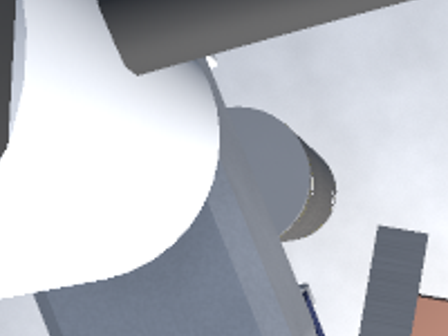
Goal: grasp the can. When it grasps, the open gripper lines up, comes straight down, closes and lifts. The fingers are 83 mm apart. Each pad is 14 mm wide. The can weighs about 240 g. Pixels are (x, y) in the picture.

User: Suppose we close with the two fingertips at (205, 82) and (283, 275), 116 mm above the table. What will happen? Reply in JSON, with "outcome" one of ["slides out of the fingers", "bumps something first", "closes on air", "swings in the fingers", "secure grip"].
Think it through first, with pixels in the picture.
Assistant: Way in: clear.
The fingers overlap it by 18 mm from their tips.
Width at the pads: 52 mm
Once gripped, the pads press on it head-on.
Weight: about 240 g
Center of mass: (268, 186), 1 mm horizontally from the middle of where it's gripped
The pads can hold that.
Answer: {"outcome": "secure grip"}
